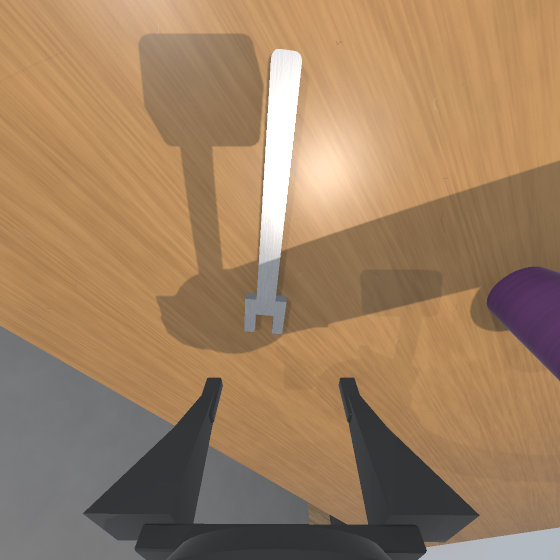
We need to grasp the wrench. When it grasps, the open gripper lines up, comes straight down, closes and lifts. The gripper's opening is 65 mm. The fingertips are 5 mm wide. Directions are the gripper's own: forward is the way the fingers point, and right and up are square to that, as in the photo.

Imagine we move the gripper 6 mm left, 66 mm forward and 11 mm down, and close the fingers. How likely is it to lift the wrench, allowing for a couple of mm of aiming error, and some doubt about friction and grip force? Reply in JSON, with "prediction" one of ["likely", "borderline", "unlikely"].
{"prediction": "borderline"}

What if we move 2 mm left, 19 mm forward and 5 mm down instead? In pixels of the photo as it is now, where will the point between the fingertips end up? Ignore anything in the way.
(277, 360)

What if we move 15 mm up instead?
(280, 362)

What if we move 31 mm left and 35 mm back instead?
(207, 454)
